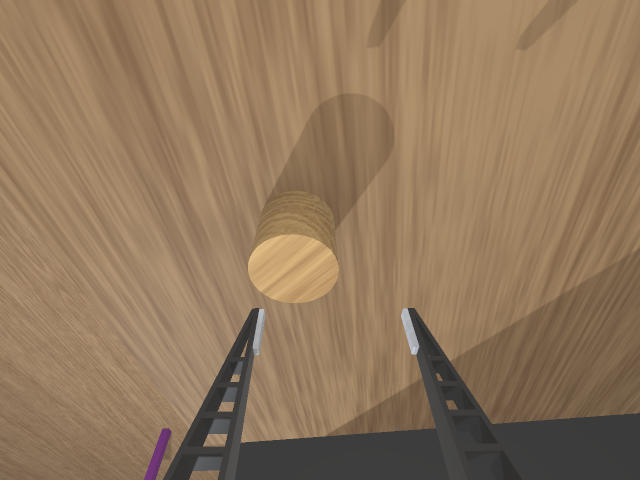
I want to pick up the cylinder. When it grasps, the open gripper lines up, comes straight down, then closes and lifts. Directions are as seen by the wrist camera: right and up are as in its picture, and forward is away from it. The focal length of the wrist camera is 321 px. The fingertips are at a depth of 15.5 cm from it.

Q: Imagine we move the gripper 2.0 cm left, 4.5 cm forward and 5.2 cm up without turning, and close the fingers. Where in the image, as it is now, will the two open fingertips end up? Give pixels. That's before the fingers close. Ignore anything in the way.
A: (245, 211) and (351, 212)

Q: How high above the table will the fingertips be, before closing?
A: 2.0 cm

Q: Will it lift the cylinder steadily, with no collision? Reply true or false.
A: false

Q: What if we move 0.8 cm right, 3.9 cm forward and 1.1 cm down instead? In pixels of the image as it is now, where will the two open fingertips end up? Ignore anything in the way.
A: (288, 315) and (398, 315)

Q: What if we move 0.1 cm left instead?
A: (262, 312) and (398, 311)

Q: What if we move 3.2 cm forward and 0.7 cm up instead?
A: (274, 287) and (387, 287)

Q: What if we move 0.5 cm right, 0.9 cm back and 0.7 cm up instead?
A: (271, 300) and (416, 300)
